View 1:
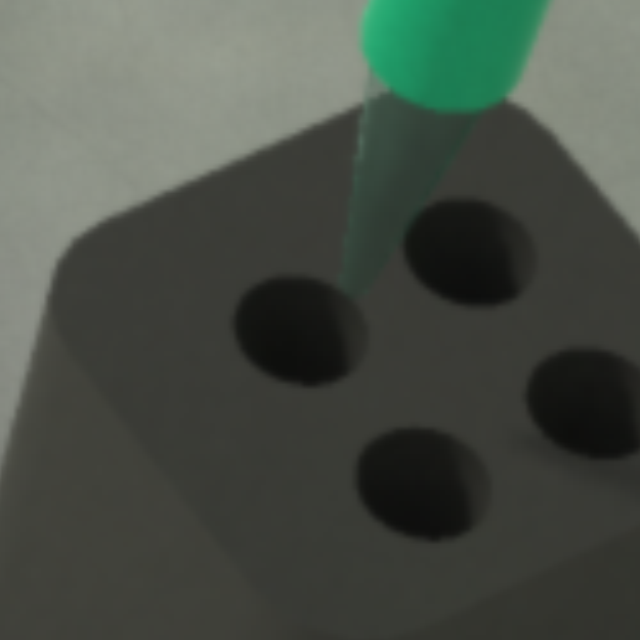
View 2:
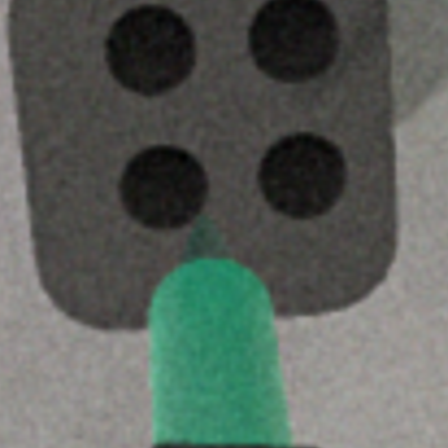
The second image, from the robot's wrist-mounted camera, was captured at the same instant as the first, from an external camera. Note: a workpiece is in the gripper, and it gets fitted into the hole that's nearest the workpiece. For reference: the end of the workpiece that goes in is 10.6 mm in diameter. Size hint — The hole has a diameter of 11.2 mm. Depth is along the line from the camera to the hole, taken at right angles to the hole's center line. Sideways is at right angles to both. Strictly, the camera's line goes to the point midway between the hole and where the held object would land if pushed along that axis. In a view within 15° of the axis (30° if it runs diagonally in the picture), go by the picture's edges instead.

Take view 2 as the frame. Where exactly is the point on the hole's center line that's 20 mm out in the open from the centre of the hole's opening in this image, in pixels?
(165, 245)

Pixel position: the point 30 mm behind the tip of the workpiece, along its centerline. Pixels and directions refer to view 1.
(438, 57)

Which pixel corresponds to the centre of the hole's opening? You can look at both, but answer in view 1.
(301, 330)

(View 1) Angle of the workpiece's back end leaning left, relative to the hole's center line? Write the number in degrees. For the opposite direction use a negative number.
-1.4

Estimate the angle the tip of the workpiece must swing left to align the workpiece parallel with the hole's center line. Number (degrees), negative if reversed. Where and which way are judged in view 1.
-1.4

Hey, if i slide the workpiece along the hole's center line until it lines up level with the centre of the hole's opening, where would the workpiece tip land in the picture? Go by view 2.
(201, 191)

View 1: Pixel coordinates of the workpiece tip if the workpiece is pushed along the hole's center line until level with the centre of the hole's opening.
(325, 374)

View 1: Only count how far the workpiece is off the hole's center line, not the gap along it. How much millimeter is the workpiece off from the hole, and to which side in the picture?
3 mm to the right

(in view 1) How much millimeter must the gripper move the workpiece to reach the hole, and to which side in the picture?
3 mm to the left

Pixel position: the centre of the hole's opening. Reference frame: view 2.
(163, 188)

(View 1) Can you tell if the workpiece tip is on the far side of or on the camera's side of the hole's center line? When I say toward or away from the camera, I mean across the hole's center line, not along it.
Camera's side

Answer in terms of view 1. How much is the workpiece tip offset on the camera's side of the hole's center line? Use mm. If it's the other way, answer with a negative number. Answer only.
+4

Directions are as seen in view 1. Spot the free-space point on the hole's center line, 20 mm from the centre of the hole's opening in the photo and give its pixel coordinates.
(347, 184)

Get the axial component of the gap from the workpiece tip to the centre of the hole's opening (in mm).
12 mm

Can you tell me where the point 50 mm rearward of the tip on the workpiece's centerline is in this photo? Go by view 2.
(217, 383)

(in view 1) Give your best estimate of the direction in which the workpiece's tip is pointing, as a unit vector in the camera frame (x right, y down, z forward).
[-0.05, 0.60, 0.80]

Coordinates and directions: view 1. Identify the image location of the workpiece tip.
(353, 288)

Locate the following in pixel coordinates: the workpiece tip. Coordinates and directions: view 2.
(203, 224)
